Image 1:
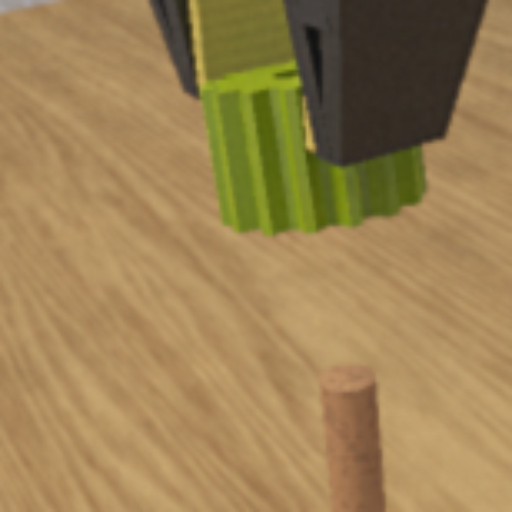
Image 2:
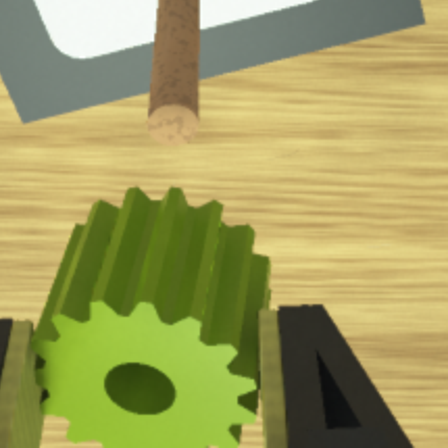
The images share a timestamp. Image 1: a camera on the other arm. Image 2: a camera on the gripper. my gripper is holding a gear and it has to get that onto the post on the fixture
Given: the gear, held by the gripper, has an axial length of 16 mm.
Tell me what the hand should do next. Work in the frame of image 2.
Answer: Swing the gear's back end 9 degrees right, pivoting on its leading end. Move the gear 1.2 mm toward the camera. Then slide it straight on.
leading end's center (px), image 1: [324, 205]
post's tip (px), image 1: [347, 377]
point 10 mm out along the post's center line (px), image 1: [341, 304]
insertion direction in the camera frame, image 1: [0.04, 0.87, 0.49]
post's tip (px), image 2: [172, 125]
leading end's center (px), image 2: [169, 267]
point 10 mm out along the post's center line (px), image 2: [170, 178]
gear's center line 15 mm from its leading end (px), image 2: [141, 383]
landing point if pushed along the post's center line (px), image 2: [175, 132]
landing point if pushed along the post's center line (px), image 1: [339, 381]

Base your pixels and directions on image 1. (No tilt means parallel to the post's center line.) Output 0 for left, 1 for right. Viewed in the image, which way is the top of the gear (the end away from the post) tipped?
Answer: 0

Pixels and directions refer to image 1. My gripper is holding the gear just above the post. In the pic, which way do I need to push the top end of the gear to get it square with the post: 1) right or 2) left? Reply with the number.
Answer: 1

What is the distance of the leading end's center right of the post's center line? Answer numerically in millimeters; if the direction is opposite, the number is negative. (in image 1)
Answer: -1.0

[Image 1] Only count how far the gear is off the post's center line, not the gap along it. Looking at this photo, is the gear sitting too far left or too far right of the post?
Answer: It's sitting too far left.
